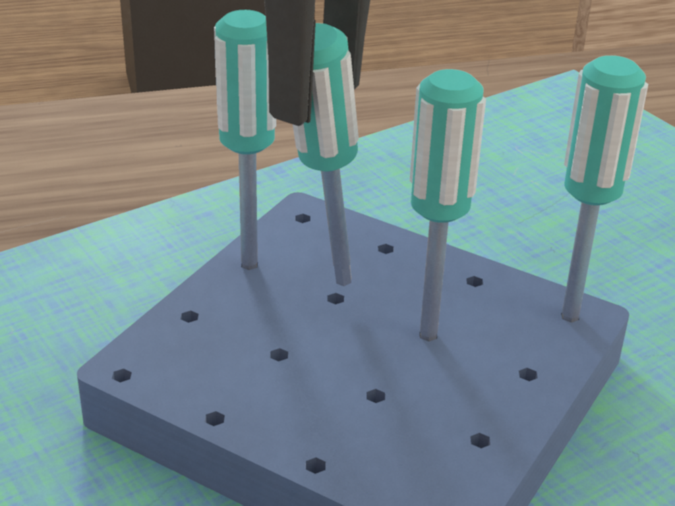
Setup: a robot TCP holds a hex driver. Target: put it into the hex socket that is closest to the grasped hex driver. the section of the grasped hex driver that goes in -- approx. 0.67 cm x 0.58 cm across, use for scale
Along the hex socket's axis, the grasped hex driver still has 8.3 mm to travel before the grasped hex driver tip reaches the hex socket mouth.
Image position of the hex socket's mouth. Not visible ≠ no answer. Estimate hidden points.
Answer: (335, 298)
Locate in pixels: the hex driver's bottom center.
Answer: (344, 280)
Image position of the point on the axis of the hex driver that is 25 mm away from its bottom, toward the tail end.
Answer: (338, 235)
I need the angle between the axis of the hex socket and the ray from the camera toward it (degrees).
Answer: 52.1
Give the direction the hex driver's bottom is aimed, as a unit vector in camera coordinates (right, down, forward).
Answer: [0.09, 0.69, 0.72]
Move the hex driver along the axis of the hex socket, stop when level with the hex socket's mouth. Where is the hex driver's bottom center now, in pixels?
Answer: (343, 297)
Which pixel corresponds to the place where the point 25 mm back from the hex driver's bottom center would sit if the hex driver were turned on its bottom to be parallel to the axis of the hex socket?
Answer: (346, 227)
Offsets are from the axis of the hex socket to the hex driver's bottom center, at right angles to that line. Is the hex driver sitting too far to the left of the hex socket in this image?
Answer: No
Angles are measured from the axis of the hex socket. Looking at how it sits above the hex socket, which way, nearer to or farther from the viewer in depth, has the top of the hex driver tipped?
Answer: Toward the viewer
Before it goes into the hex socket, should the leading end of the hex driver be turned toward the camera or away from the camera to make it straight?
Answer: toward
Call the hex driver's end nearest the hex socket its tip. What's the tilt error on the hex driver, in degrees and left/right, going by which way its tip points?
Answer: 6.3° right
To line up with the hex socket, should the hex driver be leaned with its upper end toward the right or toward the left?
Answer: Its upper end should be leaned toward the right.
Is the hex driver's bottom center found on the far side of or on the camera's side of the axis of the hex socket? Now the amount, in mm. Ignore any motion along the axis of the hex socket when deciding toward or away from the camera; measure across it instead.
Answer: 1 mm to the far side
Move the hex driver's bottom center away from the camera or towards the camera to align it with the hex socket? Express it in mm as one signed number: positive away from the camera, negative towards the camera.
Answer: -1
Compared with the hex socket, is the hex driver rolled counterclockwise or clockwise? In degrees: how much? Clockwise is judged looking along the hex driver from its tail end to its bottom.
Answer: 0.0 deg
